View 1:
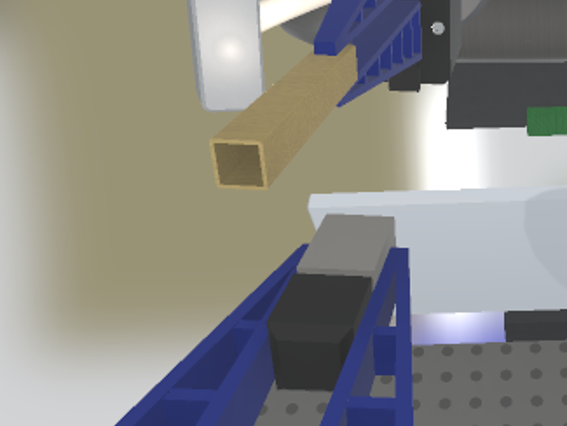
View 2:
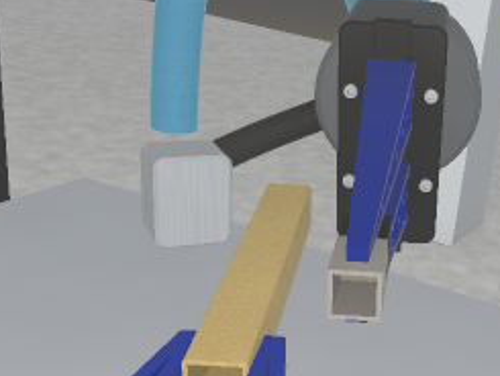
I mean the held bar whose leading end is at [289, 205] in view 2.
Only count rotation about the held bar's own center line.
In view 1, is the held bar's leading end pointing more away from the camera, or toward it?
Toward
